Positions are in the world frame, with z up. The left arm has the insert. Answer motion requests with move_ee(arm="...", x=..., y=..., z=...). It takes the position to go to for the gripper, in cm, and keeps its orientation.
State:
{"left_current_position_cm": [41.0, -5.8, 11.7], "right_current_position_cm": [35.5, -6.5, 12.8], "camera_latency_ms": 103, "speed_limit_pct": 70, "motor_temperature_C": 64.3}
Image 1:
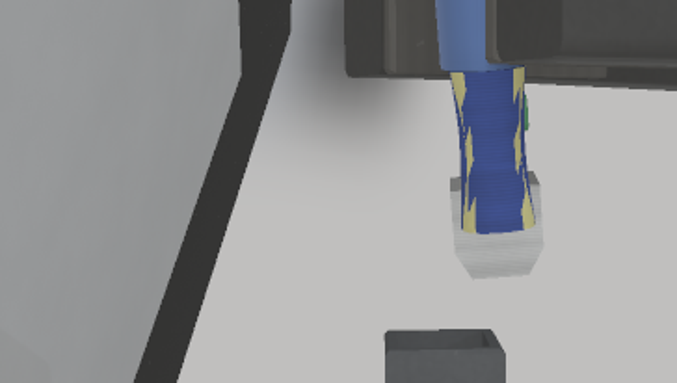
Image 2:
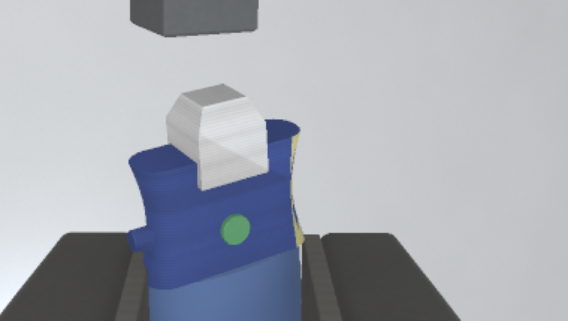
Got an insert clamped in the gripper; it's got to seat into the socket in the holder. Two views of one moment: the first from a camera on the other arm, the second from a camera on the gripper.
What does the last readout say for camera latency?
103 ms

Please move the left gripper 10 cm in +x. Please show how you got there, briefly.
Now at [41.0, -5.8, 11.7]
Move by [10.0, 0.0, 0.0]
x: 41.0 + 10.0 = 51.0
y: -5.8 + 0.0 = -5.8
z: 11.7 + 0.0 = 11.7
Final answer: move_ee(arm="left", x=51.0, y=-5.8, z=11.7)
